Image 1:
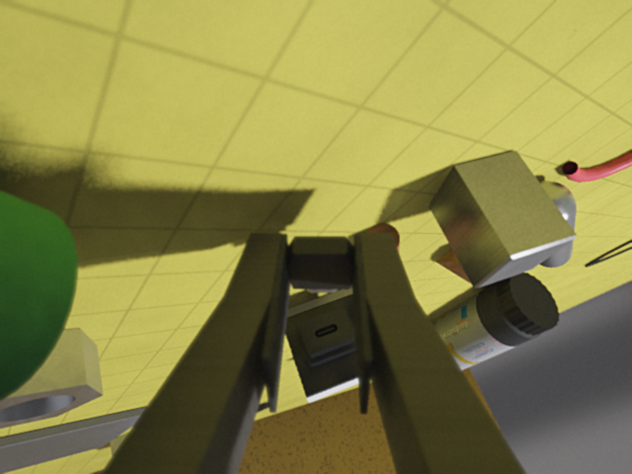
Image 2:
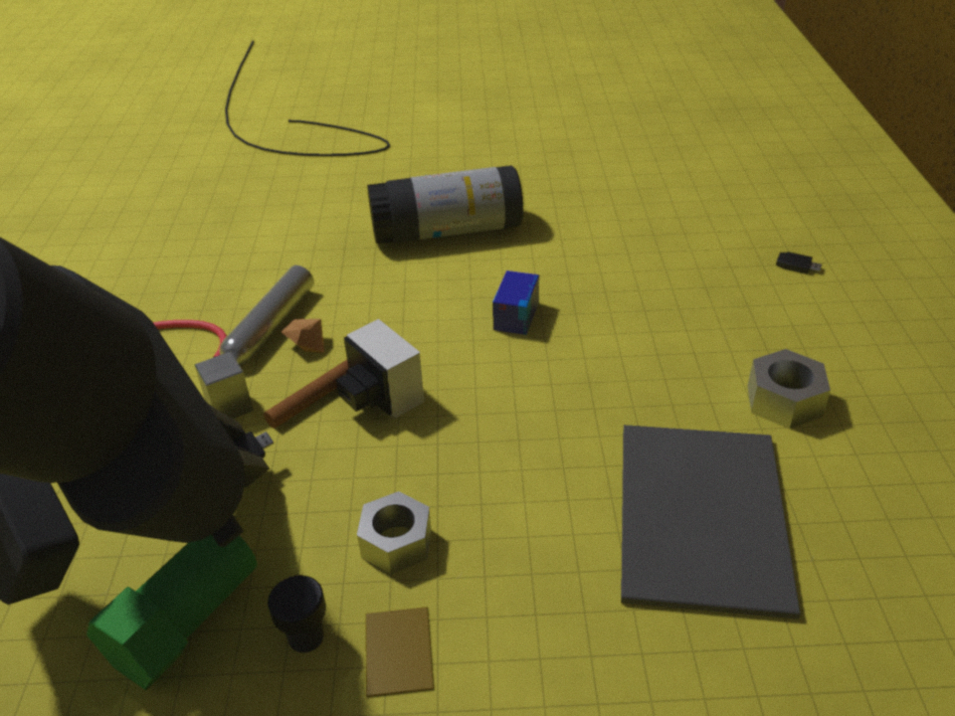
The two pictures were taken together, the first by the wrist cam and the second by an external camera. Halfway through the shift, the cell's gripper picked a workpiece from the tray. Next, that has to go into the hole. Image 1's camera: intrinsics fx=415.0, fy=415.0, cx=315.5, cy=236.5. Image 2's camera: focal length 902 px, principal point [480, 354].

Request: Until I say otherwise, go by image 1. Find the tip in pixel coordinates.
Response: [322, 288]
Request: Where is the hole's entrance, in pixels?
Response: [326, 330]
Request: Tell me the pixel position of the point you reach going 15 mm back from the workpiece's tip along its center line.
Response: [321, 268]
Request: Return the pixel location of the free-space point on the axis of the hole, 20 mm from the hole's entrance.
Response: [325, 317]
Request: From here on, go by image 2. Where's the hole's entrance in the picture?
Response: [346, 395]
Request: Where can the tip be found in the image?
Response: [270, 437]
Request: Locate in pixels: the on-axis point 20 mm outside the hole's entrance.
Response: [314, 412]
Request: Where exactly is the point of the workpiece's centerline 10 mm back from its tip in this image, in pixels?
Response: [253, 446]
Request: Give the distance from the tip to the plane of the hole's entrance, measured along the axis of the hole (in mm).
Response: 47.6 mm
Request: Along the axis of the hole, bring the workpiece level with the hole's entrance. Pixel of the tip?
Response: [346, 397]
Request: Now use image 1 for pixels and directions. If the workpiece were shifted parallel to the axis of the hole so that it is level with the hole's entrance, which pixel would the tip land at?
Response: [324, 328]
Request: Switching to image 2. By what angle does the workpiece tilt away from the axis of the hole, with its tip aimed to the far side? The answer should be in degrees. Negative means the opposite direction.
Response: -1
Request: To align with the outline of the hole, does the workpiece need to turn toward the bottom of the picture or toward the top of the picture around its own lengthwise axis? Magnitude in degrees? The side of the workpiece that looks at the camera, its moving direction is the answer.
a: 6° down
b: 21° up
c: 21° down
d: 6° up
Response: b
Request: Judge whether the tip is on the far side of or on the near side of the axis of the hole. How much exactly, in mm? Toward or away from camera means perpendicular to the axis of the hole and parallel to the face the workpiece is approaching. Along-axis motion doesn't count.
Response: Far side, 0.4 mm
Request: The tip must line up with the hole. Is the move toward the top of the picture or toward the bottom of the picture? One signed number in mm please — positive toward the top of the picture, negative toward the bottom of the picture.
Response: 0.7
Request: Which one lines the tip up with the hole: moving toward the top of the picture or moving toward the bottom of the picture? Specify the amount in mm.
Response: Up, 0.7 mm
